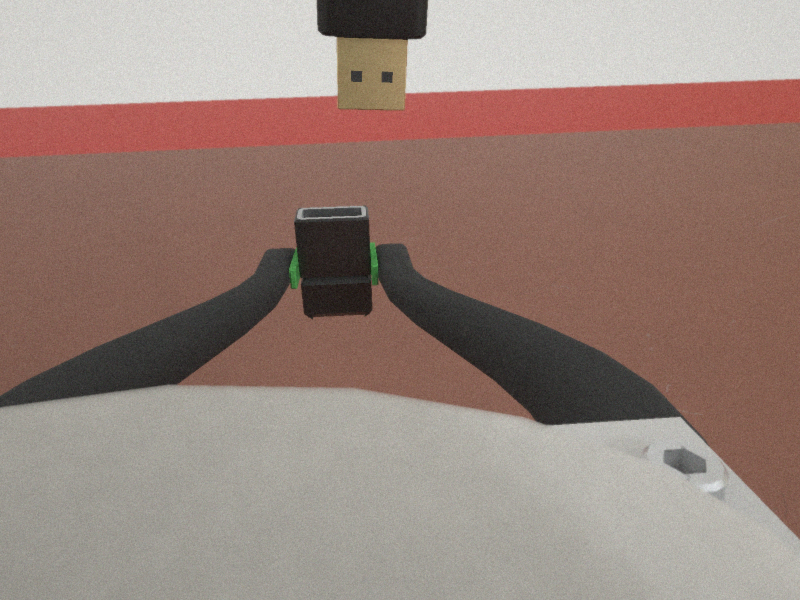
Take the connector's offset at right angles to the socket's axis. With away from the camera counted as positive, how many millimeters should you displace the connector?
6 mm
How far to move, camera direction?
6 mm away from the camera.
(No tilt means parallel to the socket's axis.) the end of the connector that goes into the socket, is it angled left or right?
left
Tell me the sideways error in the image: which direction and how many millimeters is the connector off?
Right, 9 mm
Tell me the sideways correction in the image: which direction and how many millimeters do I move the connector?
Left, 9 mm
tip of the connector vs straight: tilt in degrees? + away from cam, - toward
+3°
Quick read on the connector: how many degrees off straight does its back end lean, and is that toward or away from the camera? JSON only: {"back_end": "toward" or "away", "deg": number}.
{"back_end": "toward", "deg": 3}
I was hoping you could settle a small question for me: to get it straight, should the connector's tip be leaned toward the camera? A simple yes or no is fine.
Yes
